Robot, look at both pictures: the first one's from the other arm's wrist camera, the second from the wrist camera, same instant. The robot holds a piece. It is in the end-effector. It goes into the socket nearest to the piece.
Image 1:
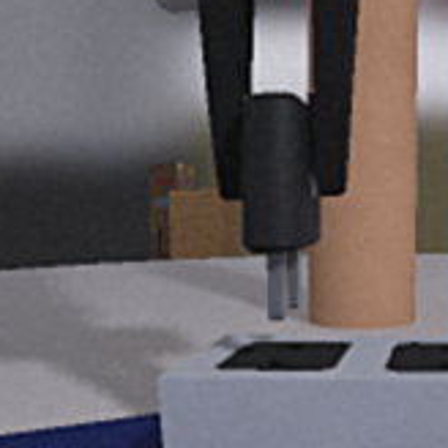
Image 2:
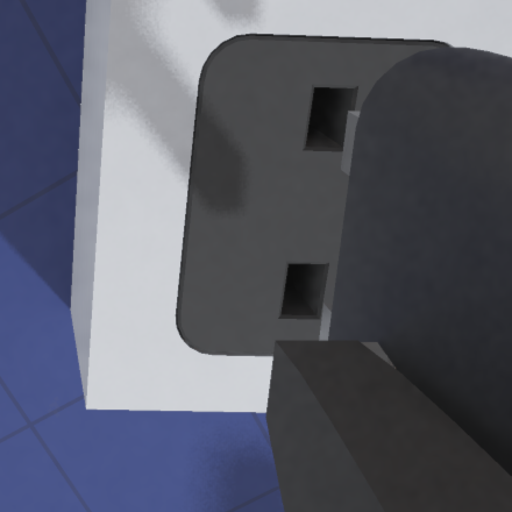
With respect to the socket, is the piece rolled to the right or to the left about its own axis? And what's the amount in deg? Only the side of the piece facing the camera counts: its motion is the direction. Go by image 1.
Right, 2.1°
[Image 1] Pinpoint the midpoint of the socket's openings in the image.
(286, 354)
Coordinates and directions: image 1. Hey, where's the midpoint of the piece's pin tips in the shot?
(286, 312)
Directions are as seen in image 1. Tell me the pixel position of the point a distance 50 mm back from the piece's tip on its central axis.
(284, 129)
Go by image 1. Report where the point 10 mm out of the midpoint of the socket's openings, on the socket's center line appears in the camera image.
(285, 318)
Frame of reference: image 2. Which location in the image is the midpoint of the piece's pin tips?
(348, 236)
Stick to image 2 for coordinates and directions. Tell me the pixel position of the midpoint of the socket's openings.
(316, 207)
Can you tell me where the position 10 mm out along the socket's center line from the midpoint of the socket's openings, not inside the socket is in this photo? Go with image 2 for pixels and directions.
(341, 230)
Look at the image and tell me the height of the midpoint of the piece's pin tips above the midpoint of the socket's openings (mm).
12 mm
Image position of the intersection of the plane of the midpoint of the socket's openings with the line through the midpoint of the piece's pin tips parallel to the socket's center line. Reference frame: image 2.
(318, 209)
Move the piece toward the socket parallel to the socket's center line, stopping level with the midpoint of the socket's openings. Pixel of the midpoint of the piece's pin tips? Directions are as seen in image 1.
(287, 354)
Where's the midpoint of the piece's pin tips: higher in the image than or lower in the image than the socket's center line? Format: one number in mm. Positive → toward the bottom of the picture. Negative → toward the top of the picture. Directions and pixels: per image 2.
0
